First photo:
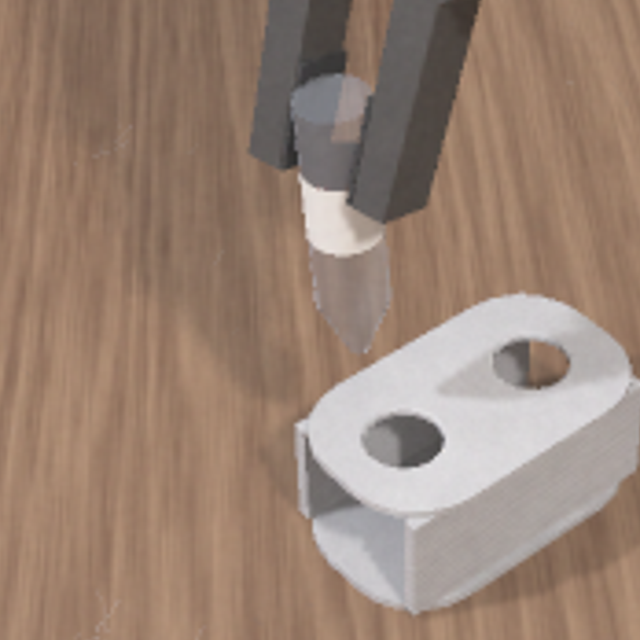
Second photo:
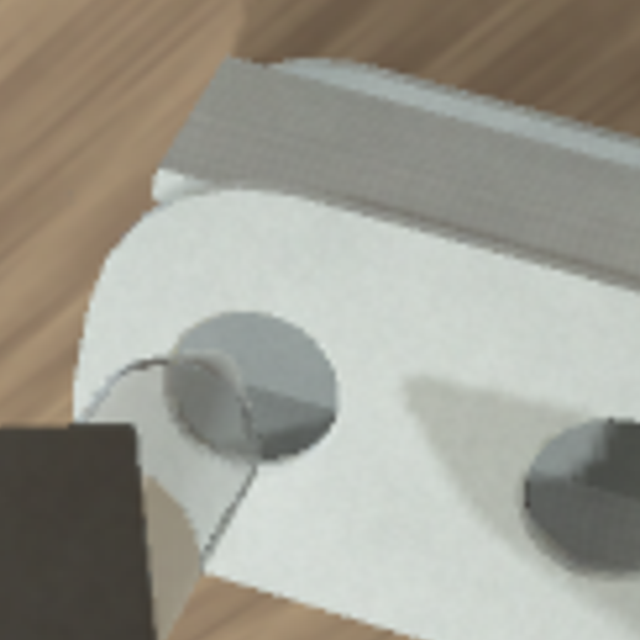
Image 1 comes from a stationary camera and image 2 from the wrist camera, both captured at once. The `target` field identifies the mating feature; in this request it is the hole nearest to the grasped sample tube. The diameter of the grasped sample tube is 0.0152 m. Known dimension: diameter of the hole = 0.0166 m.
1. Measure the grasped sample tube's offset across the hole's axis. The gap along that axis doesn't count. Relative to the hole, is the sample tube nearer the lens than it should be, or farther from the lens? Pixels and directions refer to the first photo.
Farther
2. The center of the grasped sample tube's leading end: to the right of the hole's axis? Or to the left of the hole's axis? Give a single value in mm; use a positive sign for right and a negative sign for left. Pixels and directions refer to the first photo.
-8.9
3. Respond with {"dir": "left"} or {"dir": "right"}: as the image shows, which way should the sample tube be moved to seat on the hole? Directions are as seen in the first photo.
{"dir": "right"}
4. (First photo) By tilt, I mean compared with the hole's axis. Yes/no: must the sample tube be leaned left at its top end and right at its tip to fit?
no
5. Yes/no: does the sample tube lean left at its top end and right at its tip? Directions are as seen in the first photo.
yes
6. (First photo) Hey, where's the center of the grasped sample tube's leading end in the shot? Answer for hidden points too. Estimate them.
(358, 347)
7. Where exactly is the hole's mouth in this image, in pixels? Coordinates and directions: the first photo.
(404, 437)
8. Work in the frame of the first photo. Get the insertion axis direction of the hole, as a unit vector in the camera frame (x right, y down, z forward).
[0.01, 0.74, 0.67]
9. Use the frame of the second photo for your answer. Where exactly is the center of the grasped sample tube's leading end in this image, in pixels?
(216, 369)
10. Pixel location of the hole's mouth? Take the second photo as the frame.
(252, 394)
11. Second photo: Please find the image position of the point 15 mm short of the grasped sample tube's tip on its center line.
(166, 449)
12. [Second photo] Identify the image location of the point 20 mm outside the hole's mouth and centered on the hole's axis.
(200, 503)
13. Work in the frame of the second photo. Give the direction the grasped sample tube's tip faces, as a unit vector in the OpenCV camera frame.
[0.37, -0.57, 0.74]
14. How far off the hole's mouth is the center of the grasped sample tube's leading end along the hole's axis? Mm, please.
17.4 mm
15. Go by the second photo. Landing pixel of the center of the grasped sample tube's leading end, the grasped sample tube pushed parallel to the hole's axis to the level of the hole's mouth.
(262, 277)
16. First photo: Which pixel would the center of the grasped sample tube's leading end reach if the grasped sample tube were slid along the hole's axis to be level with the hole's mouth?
(360, 409)
